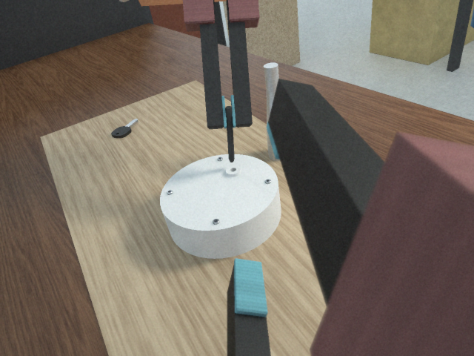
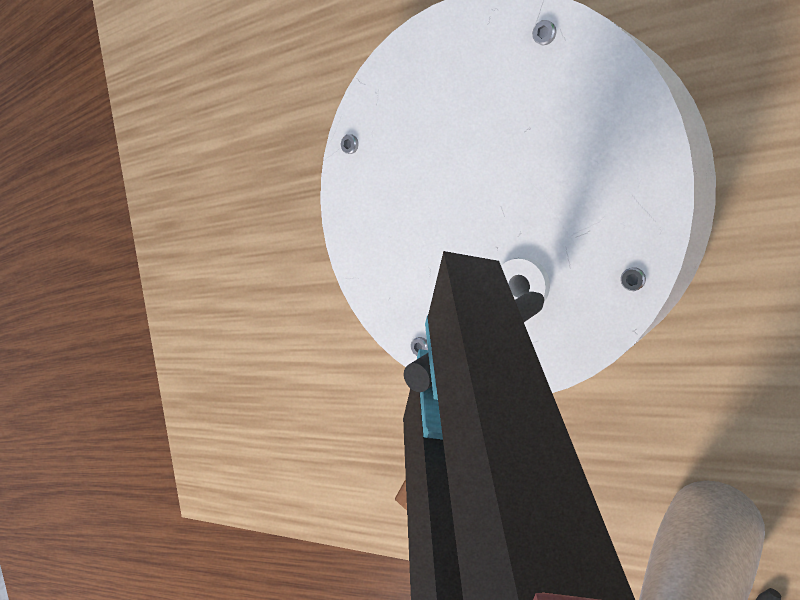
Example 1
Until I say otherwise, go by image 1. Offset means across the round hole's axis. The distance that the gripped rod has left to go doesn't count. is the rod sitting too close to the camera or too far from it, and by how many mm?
too far from the camera, 6.4 mm

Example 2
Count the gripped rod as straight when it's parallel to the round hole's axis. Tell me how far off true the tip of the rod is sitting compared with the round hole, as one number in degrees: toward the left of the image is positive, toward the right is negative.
6°

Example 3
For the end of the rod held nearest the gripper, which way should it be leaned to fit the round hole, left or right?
left

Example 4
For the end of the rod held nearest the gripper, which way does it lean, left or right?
right
